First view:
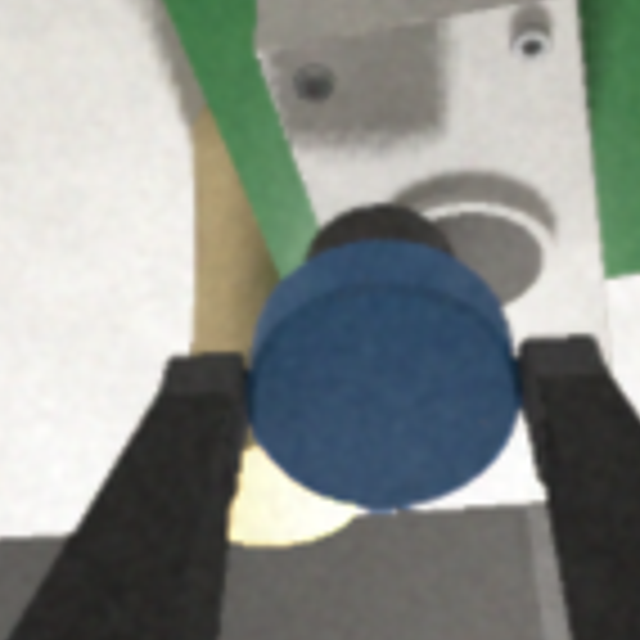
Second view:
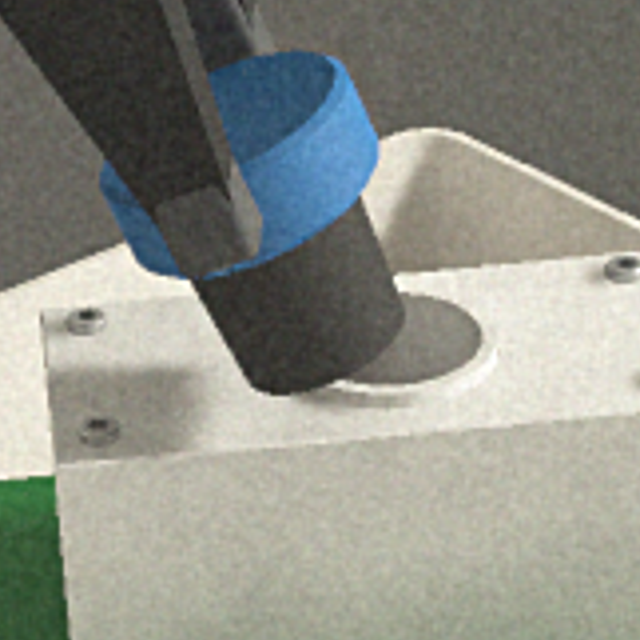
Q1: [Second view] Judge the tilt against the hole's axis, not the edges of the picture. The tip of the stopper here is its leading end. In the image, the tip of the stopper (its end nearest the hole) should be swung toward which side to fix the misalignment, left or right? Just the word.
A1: left
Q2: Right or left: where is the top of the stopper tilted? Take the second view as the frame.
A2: left
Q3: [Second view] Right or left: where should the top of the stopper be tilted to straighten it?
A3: right
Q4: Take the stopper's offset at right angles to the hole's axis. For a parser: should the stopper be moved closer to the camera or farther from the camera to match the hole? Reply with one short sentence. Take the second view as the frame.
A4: It should be moved farther from the camera.
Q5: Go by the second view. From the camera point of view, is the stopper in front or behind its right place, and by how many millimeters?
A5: In front, 11 mm
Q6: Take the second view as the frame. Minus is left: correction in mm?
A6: 7 mm
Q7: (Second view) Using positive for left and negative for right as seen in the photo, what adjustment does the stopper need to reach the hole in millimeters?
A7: -7 mm
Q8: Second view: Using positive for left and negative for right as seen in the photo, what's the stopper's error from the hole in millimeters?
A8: +7 mm
